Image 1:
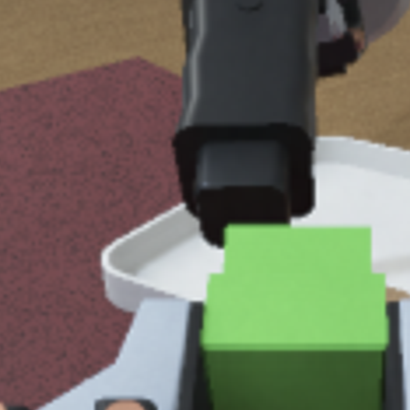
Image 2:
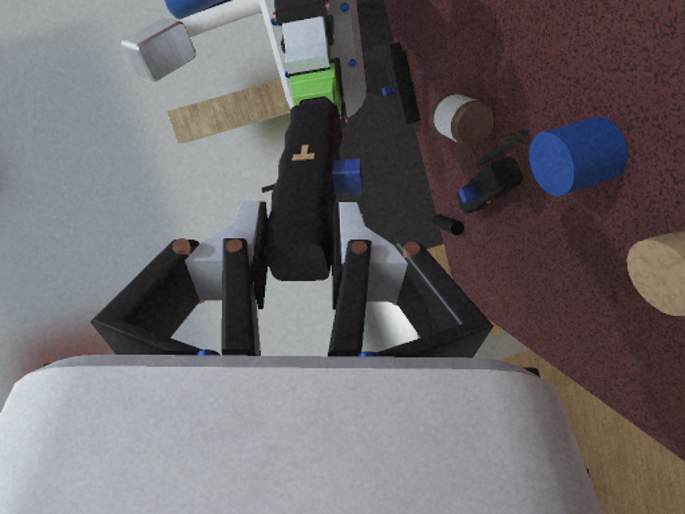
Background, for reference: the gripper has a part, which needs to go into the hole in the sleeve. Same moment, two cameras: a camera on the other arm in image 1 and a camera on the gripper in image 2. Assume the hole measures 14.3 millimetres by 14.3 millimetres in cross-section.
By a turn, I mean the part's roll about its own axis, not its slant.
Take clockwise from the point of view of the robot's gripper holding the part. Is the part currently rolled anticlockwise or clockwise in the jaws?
Anticlockwise
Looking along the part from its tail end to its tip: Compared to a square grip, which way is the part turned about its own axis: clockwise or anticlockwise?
Anticlockwise
